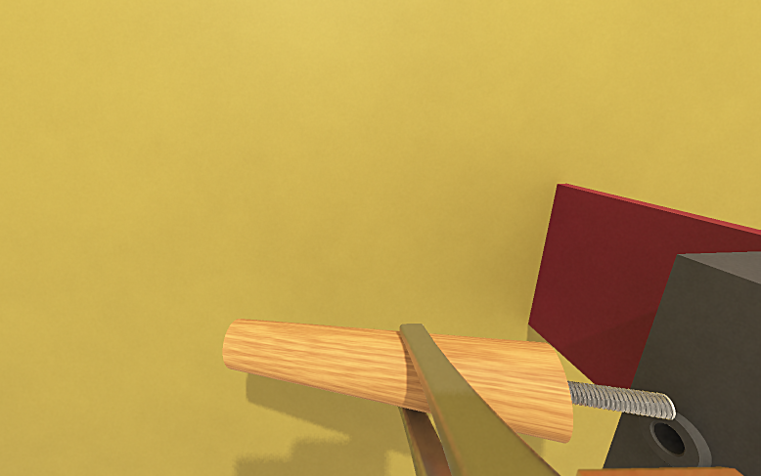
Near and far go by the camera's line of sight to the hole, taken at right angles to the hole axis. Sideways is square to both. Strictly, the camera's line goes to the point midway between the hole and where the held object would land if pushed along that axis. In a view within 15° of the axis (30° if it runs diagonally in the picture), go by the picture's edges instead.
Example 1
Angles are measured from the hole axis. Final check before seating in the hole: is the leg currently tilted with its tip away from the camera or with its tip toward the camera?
It is tilted with its tip 16° toward the camera.
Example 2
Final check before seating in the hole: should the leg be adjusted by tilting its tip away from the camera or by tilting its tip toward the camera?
It should be adjusted by tilting its tip 16° away from the camera.
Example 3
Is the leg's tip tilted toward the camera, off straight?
Yes.
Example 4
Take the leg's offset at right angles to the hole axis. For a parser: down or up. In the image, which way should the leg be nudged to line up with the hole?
down
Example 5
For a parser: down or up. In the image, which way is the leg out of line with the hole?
up
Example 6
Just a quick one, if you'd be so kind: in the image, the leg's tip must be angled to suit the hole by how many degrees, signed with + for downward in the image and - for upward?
-11°
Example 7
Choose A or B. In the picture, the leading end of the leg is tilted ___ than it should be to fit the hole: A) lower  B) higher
A
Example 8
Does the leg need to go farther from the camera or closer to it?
Farther from the camera, by 7.5 mm.
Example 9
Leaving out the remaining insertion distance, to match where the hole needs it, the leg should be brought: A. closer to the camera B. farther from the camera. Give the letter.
B
